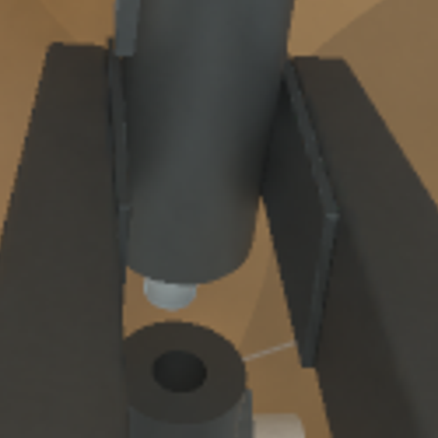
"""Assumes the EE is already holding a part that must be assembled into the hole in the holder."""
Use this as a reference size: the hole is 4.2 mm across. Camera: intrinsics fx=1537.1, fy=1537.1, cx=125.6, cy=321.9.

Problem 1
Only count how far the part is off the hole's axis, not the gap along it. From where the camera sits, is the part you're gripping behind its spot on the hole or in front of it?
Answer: Behind

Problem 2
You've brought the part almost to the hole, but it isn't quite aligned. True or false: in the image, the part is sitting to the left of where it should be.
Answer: True

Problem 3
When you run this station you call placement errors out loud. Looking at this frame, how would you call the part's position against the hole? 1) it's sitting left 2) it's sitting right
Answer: 1
